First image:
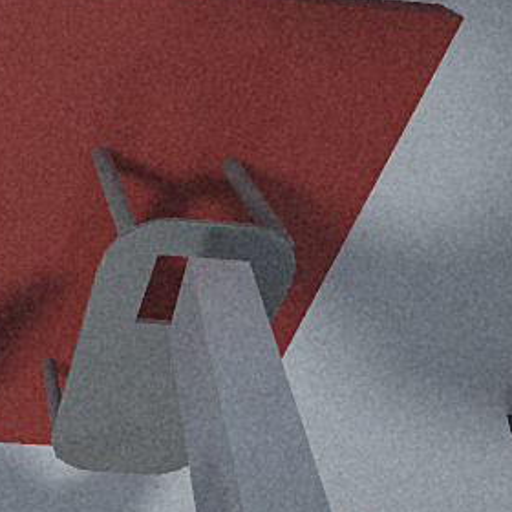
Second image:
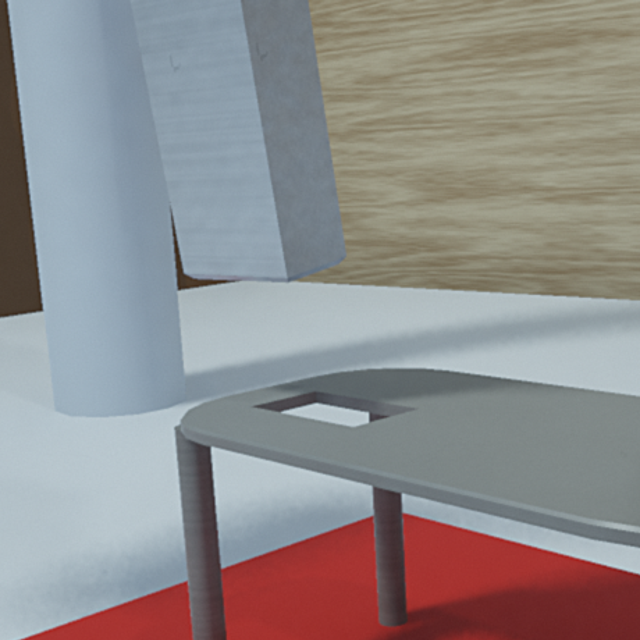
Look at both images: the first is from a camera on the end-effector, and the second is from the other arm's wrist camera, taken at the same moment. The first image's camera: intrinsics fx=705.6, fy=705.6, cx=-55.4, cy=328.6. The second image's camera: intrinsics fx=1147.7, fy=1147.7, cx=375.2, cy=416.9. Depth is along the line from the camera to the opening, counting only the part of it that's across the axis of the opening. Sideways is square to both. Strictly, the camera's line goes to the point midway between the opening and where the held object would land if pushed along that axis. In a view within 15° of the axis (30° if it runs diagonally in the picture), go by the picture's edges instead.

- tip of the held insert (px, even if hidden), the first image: (206,296)
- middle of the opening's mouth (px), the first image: (170,291)
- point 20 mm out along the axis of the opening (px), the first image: (190,343)
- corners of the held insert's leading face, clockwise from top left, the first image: (192,258), (242,262), (219,332), (173,327)
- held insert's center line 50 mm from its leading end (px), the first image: (247,474)
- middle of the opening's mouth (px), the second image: (333,407)
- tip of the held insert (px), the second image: (265,271)
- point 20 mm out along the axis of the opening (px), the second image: (325,265)
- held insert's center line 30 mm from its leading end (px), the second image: (228,57)
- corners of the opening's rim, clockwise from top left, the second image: (250,406), (315,391), (419,408), (353,426)
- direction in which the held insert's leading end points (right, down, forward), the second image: [0.14, 0.94, 0.32]
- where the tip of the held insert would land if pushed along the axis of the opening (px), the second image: (274,397)
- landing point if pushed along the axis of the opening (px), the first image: (184,249)
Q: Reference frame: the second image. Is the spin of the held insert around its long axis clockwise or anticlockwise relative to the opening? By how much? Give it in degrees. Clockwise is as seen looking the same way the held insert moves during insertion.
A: anticlockwise, 5°
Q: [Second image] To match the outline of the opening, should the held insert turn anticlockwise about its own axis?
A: no
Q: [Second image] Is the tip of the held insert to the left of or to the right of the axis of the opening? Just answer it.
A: left
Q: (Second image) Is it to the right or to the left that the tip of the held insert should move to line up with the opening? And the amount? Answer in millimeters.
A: right, 8.5 mm
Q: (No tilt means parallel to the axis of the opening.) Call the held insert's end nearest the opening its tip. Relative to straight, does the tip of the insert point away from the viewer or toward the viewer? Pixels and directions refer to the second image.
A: away
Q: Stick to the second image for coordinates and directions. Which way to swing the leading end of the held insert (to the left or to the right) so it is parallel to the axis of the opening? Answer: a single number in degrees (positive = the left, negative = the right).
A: 6
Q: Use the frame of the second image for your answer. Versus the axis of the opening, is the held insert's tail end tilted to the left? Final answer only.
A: yes
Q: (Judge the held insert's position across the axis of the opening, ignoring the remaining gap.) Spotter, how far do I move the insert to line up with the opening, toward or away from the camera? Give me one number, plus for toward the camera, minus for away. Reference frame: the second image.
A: +9.6 mm
